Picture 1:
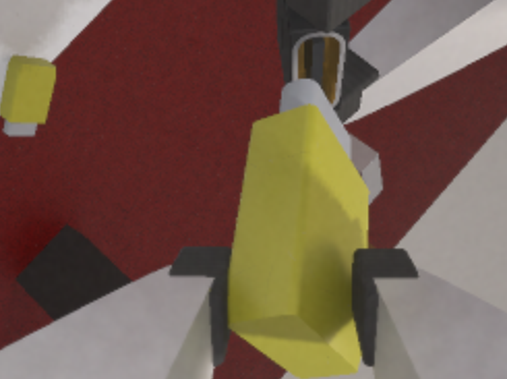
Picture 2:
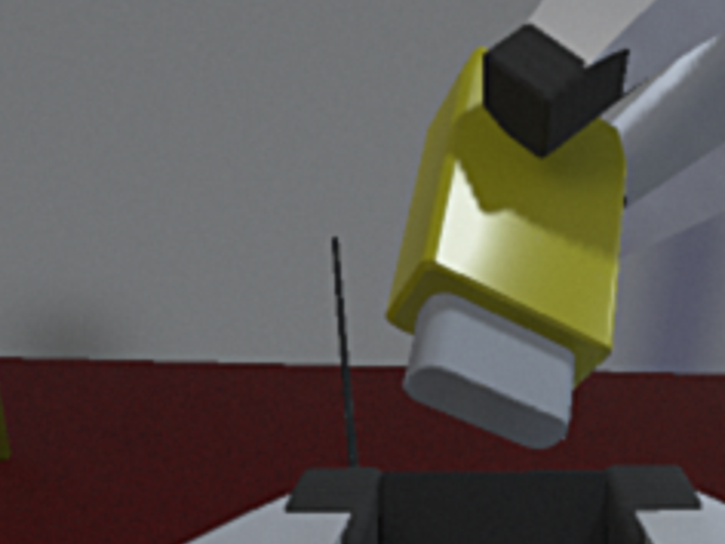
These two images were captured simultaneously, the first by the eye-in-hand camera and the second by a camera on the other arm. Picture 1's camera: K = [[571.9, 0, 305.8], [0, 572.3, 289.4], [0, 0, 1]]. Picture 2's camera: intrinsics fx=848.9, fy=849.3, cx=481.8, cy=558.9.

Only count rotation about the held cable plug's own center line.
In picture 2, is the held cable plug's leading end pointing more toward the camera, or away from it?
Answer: Toward
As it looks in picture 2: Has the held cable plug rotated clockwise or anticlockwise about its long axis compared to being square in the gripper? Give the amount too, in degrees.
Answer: Clockwise, 28°
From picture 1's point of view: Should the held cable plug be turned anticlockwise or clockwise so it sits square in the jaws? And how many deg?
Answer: Clockwise, 28°
